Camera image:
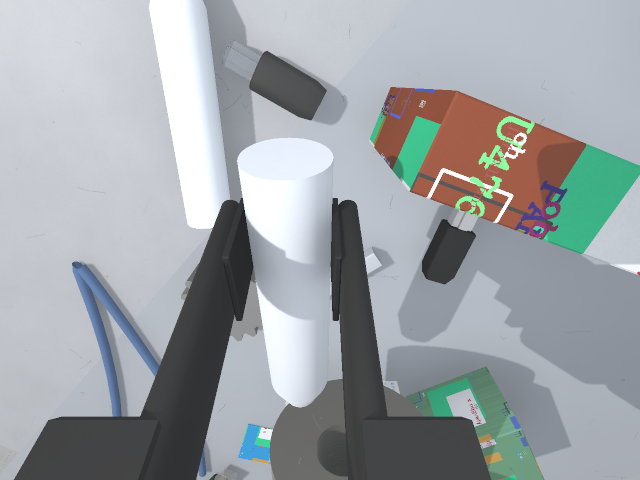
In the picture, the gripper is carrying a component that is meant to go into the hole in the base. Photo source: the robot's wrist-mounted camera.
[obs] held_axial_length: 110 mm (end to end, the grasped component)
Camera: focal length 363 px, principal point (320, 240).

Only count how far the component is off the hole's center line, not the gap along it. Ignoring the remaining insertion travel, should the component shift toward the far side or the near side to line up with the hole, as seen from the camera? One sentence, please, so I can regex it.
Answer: It should shift toward the near side.
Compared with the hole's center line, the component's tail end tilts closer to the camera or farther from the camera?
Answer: closer
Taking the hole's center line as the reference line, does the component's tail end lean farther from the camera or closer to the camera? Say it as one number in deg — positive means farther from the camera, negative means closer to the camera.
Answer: -15.3
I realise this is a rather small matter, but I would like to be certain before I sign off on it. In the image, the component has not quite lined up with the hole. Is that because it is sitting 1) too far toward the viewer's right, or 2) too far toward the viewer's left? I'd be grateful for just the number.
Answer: 2
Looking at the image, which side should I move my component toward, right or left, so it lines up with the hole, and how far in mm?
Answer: Right, 17.9 mm
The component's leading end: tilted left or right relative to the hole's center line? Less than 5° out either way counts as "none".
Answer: none
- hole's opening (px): (344, 448)
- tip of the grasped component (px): (300, 392)
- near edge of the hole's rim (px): (346, 476)
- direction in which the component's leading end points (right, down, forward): [0.00, 0.78, 0.62]
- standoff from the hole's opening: 17.0 mm
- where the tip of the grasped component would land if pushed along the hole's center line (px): (302, 420)
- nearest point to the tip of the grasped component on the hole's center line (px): (344, 419)
